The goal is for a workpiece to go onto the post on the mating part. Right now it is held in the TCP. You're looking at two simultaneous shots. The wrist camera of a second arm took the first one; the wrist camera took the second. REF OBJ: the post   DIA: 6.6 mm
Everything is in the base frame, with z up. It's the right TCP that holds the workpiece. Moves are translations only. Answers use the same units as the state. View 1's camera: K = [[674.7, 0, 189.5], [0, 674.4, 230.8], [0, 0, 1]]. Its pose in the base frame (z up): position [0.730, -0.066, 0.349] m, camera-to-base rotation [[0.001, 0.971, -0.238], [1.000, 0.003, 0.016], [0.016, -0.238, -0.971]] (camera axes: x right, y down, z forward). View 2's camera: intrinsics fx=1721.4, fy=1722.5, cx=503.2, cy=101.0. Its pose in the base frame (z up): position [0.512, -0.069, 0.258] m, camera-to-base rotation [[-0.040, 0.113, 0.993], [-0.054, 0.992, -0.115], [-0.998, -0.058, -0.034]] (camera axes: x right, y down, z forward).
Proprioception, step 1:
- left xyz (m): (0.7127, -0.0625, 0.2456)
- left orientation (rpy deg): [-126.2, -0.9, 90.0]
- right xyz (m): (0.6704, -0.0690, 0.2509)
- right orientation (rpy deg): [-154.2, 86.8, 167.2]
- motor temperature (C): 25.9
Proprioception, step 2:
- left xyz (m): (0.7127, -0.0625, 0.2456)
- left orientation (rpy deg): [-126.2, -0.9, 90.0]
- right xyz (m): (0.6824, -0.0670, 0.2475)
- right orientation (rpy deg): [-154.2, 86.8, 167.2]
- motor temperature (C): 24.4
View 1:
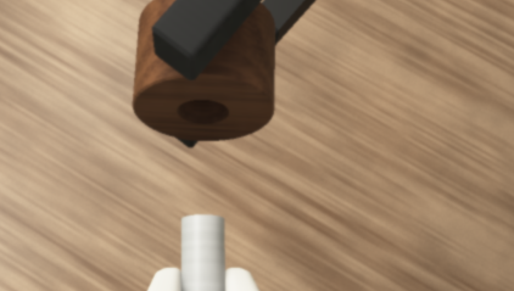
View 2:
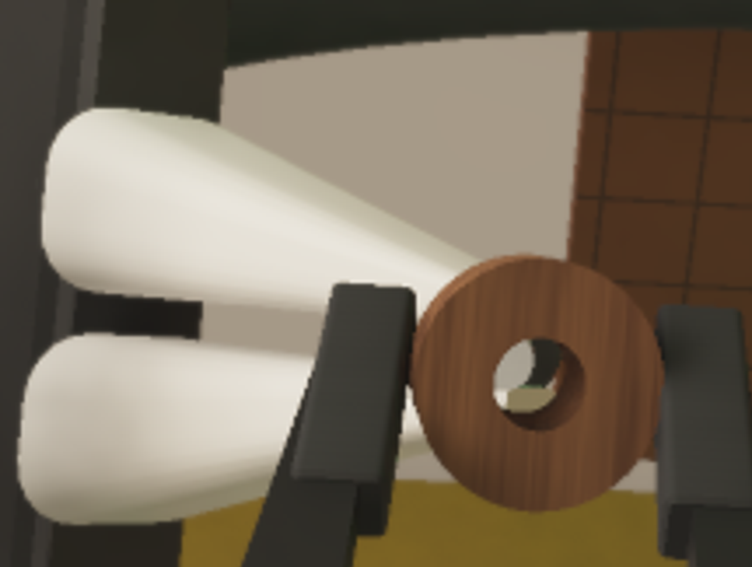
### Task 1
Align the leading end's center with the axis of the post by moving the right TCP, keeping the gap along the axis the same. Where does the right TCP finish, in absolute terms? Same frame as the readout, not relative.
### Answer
(0.6825, -0.0671, 0.2497)
